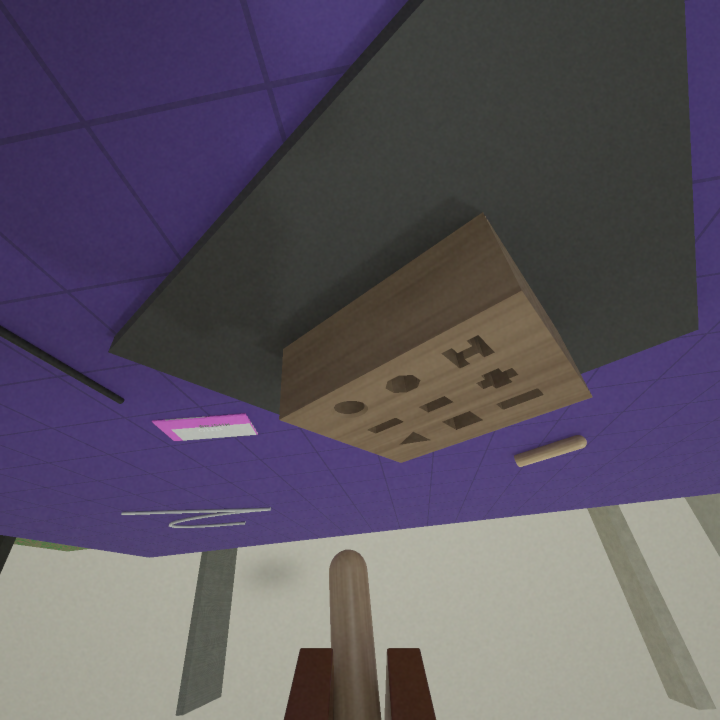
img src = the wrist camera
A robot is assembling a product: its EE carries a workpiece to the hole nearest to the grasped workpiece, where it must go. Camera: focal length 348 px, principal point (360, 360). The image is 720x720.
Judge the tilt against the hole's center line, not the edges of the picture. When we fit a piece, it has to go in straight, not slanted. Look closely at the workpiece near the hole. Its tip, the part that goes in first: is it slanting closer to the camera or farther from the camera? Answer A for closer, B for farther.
B
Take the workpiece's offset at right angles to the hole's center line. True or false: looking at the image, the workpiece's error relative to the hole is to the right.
False
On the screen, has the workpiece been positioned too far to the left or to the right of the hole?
It has been positioned too far to the left.
